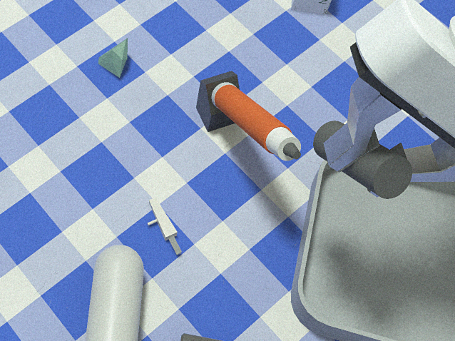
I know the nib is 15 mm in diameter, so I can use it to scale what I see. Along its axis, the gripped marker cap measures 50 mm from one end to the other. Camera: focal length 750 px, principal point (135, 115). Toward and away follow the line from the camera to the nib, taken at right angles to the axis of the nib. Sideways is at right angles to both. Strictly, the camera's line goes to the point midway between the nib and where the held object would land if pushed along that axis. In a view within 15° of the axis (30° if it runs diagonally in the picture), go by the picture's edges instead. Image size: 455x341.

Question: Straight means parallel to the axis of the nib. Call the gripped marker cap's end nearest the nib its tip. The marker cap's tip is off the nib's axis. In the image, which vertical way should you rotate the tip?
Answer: Up

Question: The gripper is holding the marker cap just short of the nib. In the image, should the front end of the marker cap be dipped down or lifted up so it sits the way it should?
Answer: up

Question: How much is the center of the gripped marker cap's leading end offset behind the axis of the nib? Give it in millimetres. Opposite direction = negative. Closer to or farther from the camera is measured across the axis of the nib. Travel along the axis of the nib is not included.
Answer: 0.8

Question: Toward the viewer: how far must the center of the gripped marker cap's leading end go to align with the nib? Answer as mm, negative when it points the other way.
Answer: 0.8
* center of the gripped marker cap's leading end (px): (330, 139)
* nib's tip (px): (296, 155)
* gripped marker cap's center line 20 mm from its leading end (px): (353, 153)
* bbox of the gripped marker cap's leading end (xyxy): [312, 120, 348, 158]
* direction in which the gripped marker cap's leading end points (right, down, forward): [-0.31, -0.31, 0.90]
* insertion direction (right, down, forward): [-0.29, -0.35, 0.89]
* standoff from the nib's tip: 12.0 mm
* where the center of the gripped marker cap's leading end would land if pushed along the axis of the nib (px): (318, 130)
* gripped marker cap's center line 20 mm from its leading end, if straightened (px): (352, 155)
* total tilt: 3°
